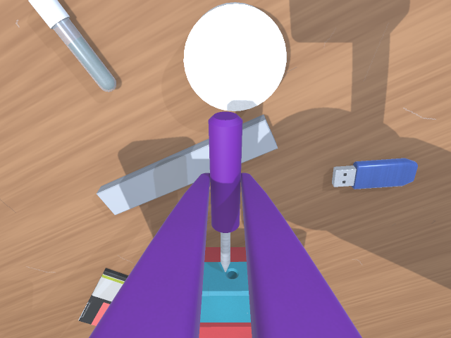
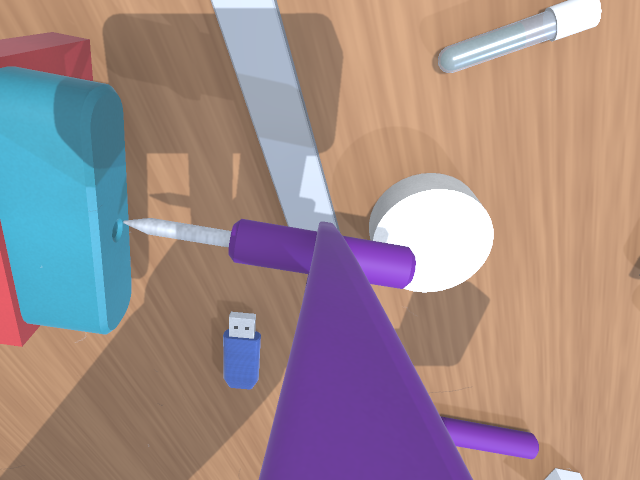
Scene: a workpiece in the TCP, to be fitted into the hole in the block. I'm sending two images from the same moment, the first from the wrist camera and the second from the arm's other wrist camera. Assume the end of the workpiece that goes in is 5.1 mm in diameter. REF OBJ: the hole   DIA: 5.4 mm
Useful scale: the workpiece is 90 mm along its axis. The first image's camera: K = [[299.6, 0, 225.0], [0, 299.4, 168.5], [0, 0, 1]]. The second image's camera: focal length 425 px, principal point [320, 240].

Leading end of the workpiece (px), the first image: [225, 271]
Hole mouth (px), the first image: [232, 273]
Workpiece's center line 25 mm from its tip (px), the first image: [225, 237]
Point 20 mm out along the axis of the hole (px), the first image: [232, 247]
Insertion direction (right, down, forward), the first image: [0.01, 0.85, 0.52]
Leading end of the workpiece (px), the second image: [123, 221]
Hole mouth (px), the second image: [117, 230]
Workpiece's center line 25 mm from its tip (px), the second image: [207, 235]
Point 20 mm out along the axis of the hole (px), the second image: [183, 241]
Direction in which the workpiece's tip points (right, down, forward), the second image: [-0.98, -0.16, -0.10]
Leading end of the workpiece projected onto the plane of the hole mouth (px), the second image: [116, 220]
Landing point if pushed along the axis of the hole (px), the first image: [225, 274]
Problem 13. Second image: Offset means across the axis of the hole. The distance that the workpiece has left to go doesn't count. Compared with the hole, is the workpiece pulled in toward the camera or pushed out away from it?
Pulled in
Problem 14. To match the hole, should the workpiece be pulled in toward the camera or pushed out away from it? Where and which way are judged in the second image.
Pushed out
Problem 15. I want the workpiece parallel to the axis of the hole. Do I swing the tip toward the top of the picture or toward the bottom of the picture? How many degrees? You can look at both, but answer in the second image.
0°
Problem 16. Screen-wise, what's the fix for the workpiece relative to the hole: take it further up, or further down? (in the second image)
Take it further down on the screen.
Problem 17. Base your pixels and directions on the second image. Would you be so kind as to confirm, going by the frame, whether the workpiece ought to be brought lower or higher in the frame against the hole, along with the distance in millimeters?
Lower, 3 mm
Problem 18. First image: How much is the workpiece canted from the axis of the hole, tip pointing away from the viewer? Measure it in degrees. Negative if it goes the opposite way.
-1
